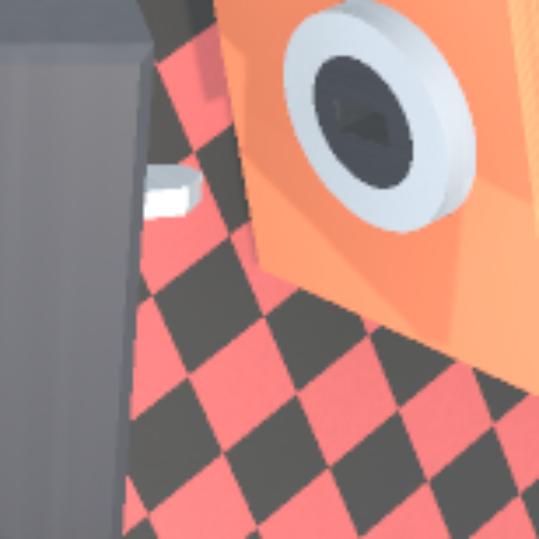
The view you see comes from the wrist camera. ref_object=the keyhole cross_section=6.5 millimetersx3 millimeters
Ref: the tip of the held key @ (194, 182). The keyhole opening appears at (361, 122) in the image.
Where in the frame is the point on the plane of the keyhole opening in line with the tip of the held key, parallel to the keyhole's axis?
(297, 136)

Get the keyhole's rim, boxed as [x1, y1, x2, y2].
[333, 98, 390, 147]

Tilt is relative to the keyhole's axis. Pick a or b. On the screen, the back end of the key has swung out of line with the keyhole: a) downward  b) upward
b

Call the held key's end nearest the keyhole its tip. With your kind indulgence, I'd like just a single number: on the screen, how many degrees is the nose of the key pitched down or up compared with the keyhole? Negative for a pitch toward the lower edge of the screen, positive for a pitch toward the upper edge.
-6°

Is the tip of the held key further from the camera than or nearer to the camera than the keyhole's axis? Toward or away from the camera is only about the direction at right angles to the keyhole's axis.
Further

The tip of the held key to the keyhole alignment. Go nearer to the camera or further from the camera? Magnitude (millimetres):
9.8 mm nearer

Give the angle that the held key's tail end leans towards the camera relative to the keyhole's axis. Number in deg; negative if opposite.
9

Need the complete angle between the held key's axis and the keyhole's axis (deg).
11
